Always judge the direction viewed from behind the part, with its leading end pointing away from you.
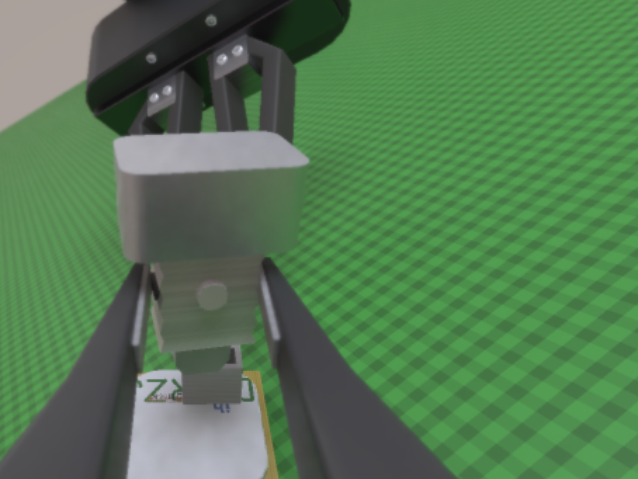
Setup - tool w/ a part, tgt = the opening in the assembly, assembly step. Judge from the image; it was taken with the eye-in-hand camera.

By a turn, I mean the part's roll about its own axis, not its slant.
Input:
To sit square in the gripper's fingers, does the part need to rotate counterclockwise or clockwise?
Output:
Clockwise
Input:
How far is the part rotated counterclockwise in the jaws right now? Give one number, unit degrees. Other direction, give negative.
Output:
11
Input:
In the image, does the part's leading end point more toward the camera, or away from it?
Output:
Away
